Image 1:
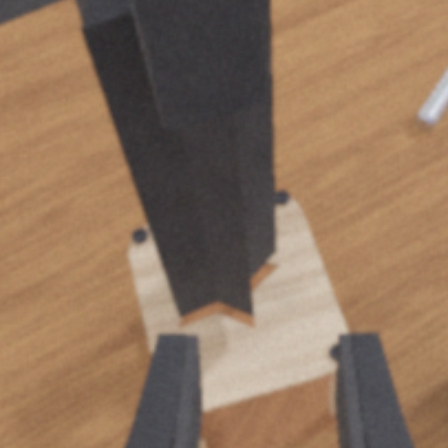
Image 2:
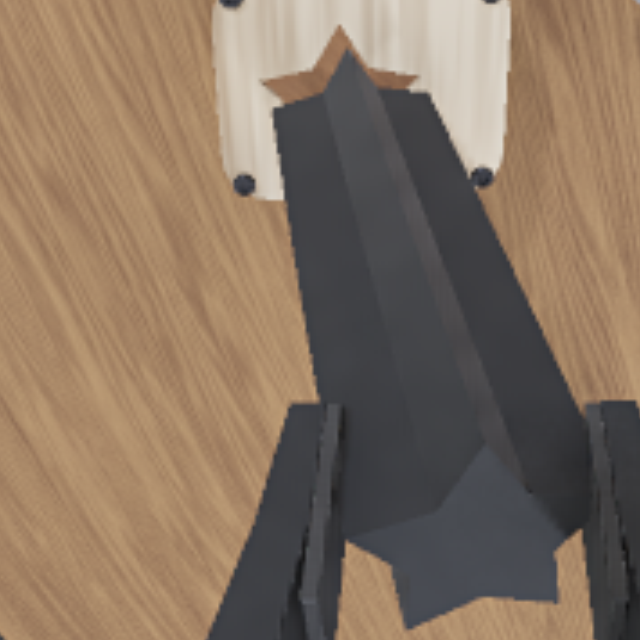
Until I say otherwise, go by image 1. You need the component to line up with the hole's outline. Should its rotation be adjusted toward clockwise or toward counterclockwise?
It should be adjusted toward clockwise.
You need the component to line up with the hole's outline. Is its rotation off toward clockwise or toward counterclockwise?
It's off toward counterclockwise.
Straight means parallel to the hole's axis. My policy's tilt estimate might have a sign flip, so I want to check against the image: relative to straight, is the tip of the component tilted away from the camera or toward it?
The tip is tilted away from the camera.
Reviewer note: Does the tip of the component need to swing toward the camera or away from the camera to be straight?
The tip needs to swing 6.3° toward the camera.
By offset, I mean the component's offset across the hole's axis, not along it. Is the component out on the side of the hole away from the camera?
No
